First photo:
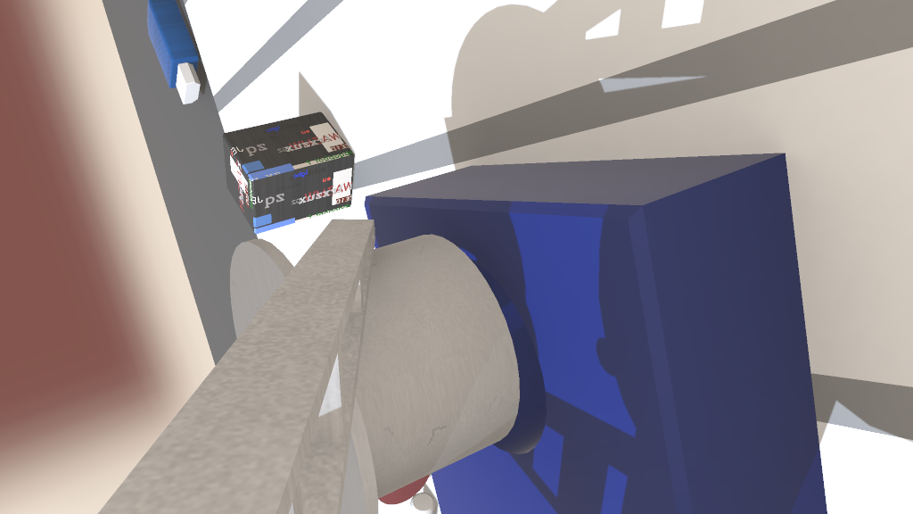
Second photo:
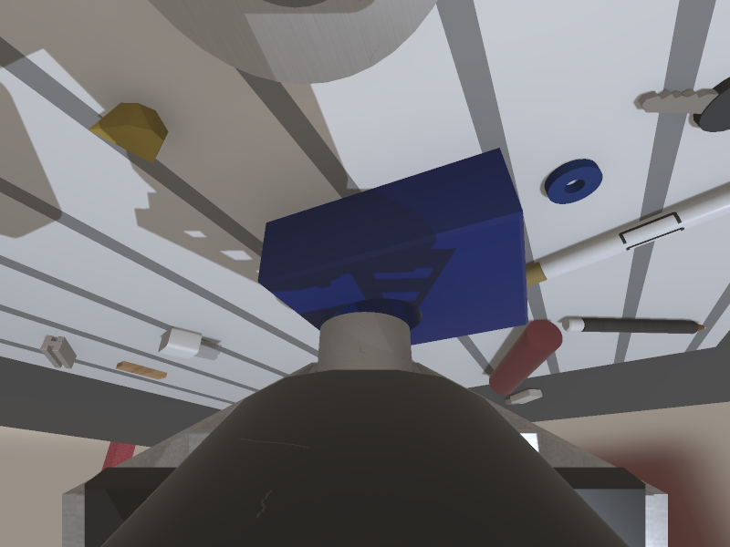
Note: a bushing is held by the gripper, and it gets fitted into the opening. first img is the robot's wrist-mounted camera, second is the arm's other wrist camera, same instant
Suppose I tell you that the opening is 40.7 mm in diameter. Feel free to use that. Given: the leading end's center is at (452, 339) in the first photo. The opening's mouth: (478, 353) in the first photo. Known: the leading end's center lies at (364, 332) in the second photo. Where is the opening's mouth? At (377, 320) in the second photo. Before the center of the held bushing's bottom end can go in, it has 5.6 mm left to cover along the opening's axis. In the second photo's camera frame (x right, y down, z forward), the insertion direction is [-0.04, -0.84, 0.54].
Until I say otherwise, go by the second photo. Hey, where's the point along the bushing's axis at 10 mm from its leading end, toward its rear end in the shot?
(364, 353)
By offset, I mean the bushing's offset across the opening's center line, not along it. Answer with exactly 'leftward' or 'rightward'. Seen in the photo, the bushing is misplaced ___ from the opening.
leftward
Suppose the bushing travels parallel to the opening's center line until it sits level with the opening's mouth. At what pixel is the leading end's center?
(364, 320)
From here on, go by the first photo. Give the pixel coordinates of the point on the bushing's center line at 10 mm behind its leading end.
(405, 357)
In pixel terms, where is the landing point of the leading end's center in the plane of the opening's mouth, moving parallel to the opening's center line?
(477, 328)
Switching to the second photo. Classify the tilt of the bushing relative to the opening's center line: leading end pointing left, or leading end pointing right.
right
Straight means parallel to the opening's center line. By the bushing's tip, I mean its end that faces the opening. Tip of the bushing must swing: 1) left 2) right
1
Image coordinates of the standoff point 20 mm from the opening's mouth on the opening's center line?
(380, 362)
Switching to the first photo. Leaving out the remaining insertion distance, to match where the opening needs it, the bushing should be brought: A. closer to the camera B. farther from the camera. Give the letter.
B
